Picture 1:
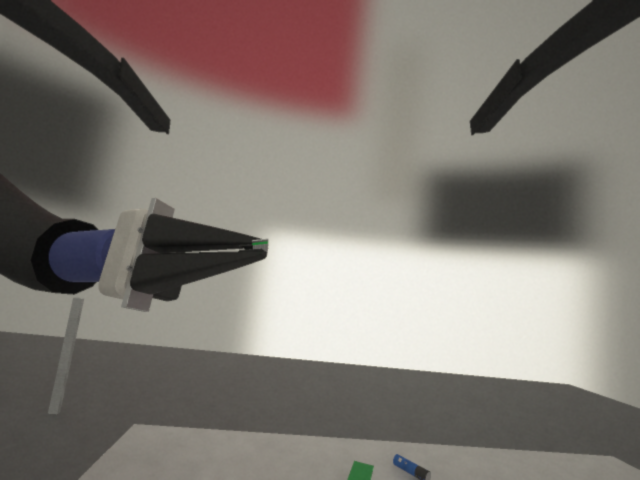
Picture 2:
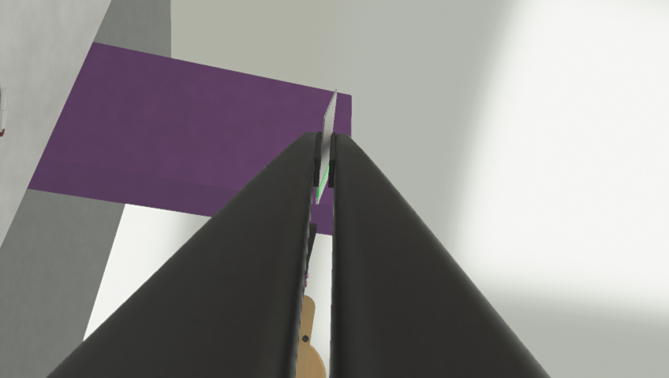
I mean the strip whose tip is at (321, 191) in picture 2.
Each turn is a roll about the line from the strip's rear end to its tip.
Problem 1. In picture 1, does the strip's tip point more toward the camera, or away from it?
toward
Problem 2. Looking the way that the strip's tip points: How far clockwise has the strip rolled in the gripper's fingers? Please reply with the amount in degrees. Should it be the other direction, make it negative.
14.9
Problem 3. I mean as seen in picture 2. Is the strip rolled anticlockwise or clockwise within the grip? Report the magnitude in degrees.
14.9 deg clockwise
